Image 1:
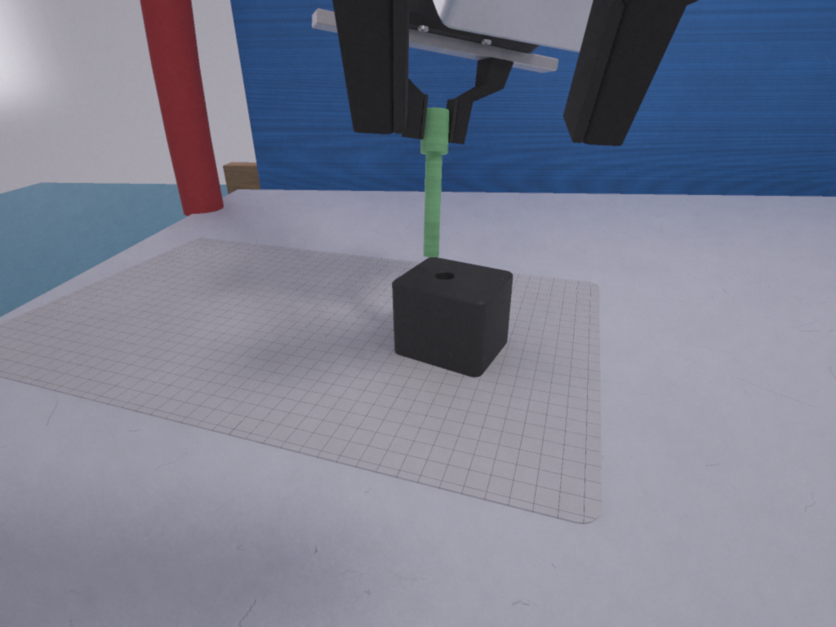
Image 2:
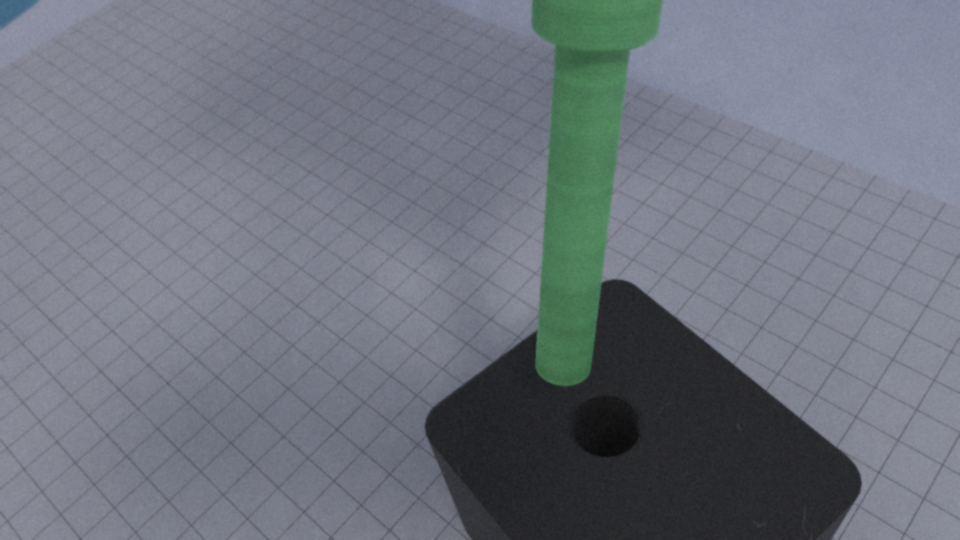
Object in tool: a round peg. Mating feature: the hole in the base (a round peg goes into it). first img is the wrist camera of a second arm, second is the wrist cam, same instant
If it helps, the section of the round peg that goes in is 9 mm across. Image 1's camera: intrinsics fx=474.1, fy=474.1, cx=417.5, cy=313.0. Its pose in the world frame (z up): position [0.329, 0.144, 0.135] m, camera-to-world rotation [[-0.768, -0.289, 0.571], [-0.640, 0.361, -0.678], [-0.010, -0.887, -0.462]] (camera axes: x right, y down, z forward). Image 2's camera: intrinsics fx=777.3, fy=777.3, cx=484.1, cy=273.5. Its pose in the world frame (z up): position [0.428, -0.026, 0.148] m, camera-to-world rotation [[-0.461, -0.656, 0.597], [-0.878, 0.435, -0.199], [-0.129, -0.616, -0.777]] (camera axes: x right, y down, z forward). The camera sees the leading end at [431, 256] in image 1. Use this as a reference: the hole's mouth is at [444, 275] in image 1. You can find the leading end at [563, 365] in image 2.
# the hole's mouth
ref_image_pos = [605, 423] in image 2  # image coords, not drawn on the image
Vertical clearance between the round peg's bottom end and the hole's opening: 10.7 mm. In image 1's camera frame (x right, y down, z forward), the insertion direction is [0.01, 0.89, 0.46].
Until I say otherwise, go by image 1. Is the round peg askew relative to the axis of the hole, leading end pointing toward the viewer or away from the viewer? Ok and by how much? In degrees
Toward, 15.1°
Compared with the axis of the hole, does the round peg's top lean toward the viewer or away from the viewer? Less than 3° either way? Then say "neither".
Away
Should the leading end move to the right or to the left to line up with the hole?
Right
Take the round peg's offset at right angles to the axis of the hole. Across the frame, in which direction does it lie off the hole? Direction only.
left
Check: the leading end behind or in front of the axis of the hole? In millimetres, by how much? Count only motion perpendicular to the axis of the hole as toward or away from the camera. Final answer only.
Behind, 2.3 mm
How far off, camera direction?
2.3 mm too far from the camera.
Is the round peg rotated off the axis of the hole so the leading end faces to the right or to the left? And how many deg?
Left, 1.2°
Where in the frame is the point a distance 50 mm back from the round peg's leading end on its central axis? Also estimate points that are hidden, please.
[433, 165]
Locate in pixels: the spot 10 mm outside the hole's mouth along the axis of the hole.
[445, 259]
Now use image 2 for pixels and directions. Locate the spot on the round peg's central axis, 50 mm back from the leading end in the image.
[589, 76]
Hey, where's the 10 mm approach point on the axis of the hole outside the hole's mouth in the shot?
[605, 394]
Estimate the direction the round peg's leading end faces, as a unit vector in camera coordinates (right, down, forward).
[0.00, 0.78, 0.62]
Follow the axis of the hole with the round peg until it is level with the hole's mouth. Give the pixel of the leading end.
[566, 397]
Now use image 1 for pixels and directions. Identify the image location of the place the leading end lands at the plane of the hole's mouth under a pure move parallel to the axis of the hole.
[431, 273]
